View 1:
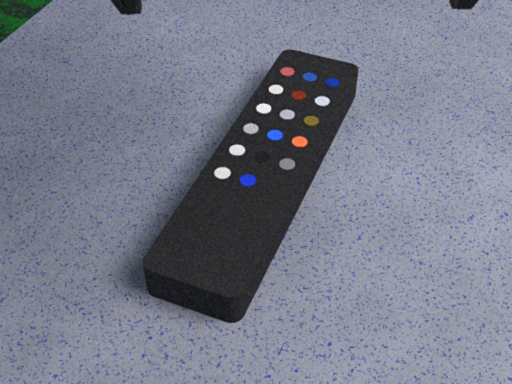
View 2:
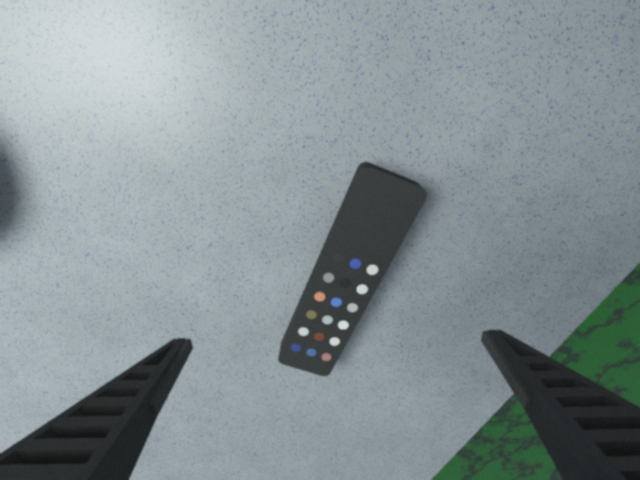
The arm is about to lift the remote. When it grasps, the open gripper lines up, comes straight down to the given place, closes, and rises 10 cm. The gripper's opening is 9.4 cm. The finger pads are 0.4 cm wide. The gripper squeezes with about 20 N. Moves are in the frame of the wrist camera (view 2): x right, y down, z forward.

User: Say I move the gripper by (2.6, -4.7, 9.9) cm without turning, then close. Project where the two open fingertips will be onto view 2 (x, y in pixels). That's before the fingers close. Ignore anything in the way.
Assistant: (294, 220) and (443, 214)

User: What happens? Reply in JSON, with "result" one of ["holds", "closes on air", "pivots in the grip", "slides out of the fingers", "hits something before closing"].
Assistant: {"result": "holds"}

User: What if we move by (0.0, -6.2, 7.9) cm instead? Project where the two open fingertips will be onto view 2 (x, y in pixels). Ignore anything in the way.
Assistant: (247, 190) and (411, 183)

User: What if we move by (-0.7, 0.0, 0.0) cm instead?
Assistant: (171, 342) and (459, 335)

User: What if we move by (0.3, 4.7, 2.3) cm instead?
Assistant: (222, 441) and (459, 437)

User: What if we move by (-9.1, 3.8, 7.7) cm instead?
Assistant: (85, 367) and (249, 363)
